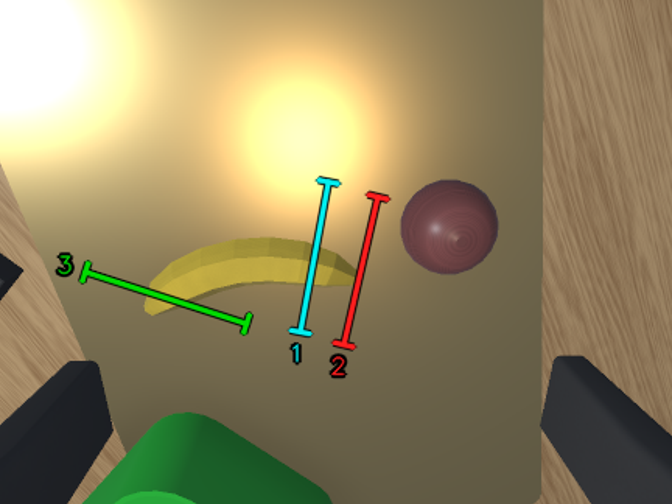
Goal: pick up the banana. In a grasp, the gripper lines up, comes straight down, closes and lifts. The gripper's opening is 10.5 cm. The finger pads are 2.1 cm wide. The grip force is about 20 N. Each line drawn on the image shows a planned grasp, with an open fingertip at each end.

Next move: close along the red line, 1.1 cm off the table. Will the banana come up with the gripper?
No.
